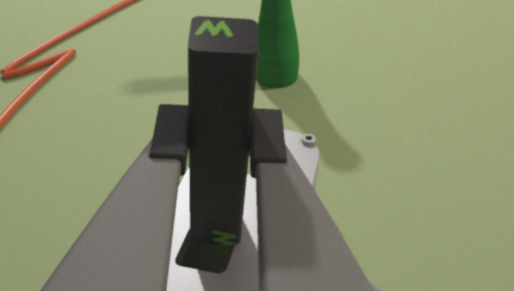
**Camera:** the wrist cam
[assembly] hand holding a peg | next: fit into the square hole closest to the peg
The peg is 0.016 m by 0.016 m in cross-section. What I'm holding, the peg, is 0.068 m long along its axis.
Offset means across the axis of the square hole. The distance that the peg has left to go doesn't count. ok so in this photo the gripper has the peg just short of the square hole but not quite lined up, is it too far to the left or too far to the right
too far to the right

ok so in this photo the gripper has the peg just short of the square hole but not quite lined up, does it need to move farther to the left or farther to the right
farther to the left

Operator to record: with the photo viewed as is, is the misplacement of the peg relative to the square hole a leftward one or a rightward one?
Rightward

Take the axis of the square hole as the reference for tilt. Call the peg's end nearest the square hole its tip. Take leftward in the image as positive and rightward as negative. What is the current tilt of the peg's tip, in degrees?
6°

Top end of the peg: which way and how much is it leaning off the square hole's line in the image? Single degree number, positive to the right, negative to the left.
6°

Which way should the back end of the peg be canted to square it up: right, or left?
It should be canted left.

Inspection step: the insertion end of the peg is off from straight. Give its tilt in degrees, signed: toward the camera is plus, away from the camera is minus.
-3°

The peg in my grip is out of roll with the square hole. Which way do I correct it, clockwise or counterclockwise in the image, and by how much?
Clockwise, by 16°.

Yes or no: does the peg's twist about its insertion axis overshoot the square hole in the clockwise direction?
No

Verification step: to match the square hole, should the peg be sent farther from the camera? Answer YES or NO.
NO

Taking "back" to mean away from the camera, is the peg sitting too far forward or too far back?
too far back

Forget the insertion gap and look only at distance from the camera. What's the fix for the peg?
Move it toward the camera.
